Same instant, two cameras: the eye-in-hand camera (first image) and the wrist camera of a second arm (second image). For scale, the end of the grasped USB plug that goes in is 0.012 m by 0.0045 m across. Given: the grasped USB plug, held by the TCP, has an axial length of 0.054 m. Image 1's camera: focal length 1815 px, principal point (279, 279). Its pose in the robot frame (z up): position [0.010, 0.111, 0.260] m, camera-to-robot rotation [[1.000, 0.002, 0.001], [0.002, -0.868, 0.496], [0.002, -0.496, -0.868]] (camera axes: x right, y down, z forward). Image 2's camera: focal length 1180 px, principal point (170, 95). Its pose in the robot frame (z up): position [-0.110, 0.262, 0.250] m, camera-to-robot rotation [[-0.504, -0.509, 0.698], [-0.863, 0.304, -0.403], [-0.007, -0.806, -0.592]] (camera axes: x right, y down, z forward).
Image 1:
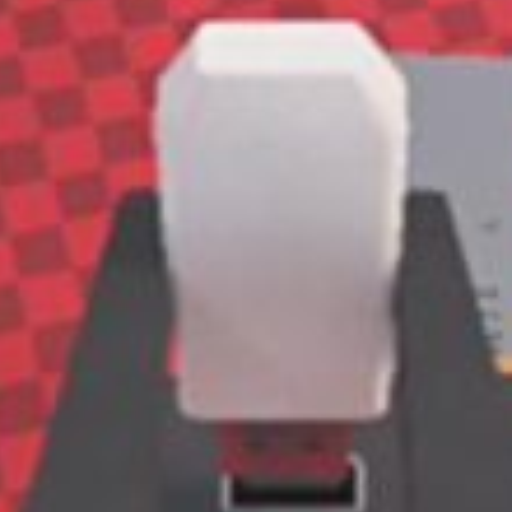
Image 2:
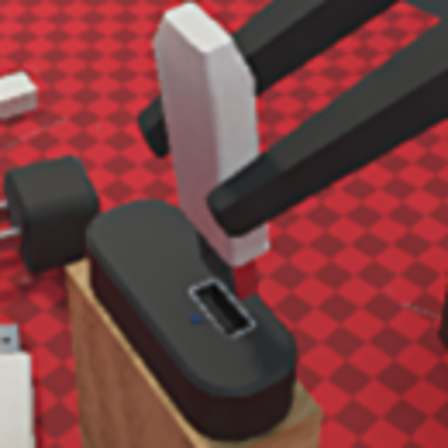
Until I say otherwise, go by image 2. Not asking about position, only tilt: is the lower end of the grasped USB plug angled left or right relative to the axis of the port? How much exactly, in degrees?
right, 6°
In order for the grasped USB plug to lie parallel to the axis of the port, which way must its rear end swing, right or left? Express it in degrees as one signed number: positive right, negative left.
+6
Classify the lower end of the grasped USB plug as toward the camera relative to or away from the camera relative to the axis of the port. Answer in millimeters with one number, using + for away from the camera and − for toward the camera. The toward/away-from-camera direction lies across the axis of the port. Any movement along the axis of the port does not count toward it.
0
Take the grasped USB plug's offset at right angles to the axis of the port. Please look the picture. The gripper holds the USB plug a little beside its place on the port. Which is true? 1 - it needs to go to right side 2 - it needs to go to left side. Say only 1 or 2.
2
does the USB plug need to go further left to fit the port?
yes
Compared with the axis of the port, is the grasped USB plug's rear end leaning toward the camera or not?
yes
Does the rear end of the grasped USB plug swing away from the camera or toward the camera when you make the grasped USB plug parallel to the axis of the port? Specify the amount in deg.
away, 5°
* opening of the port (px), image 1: (293, 485)
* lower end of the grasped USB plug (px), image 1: (283, 457)
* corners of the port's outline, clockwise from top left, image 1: (228, 460), (357, 461), (358, 510), (227, 510)
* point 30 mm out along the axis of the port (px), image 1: (296, 342)
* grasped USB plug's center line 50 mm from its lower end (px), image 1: (281, 87)
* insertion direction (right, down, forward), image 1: [0.00, 0.50, 0.87]
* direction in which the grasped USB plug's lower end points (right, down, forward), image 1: [0.01, 0.61, 0.80]
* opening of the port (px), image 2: (221, 307)
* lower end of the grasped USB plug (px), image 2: (229, 275)
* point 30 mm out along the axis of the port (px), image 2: (225, 178)
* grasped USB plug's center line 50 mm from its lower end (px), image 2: (200, 48)
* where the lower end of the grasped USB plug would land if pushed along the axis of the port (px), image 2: (228, 309)
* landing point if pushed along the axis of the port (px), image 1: (283, 492)
